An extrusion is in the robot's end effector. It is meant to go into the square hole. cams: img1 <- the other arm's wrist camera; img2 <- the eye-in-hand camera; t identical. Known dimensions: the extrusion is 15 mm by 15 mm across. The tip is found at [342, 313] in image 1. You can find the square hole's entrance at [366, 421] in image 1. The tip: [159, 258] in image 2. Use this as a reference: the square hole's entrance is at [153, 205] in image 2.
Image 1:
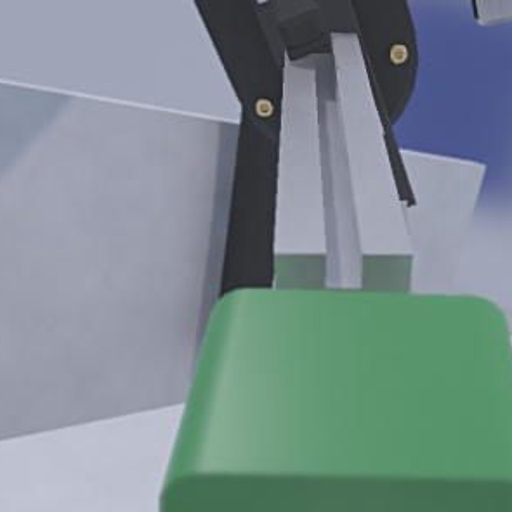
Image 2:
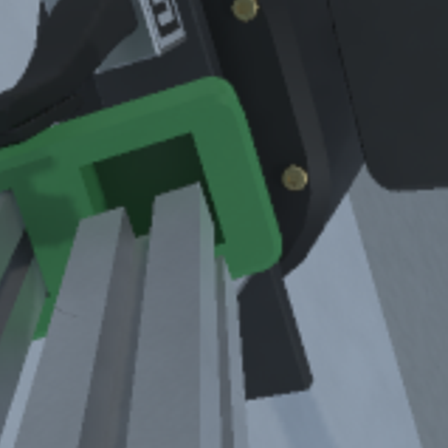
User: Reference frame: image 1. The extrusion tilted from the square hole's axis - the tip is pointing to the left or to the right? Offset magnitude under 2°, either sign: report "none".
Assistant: right
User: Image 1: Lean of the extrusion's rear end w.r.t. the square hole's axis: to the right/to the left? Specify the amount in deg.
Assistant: 4° left
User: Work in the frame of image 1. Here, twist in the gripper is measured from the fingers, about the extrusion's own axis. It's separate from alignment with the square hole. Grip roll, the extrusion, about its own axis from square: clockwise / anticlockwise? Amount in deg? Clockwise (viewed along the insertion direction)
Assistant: 22° anticlockwise
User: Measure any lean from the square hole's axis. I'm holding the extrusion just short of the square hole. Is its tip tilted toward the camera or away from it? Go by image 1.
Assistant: Toward the camera.
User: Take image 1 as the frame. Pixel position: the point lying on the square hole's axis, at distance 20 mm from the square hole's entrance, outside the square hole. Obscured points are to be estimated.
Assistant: [368, 306]
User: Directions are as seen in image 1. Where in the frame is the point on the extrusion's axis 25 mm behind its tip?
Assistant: [334, 221]
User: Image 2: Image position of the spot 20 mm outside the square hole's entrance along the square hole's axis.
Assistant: [152, 239]
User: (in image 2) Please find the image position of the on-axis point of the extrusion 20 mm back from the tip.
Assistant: [153, 320]
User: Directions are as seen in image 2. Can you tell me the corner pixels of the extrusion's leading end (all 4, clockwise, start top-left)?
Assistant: [80, 220], [199, 182], [236, 296], [121, 330]
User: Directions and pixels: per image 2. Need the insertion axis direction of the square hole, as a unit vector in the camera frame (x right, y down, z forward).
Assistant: [-0.02, -0.25, 0.97]
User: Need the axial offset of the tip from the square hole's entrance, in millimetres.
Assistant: 18.4
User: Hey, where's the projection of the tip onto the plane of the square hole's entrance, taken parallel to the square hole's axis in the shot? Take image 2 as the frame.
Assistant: [159, 225]
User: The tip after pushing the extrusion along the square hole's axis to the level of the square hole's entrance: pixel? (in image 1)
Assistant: [336, 420]
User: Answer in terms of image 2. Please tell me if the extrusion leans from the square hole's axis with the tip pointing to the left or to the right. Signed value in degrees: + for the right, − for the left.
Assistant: 2
